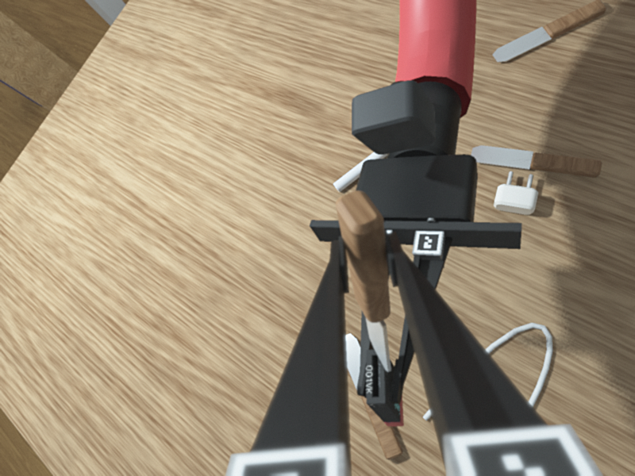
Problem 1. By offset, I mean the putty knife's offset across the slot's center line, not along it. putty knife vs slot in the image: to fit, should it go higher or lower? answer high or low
low
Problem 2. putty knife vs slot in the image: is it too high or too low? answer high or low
high
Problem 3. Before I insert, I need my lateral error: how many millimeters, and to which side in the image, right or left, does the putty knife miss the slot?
4 mm, right
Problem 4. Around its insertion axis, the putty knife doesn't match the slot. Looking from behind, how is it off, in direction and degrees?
Counter-clockwise by 27°
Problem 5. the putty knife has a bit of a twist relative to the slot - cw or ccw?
ccw
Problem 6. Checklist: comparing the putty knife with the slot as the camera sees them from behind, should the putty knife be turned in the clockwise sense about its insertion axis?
Yes
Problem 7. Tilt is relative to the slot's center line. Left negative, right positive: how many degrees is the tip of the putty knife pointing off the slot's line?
-10°
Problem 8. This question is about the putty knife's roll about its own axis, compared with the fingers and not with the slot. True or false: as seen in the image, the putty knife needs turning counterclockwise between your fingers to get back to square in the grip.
False
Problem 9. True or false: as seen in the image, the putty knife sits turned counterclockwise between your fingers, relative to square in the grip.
True
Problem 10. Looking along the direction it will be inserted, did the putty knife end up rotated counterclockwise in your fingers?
Yes
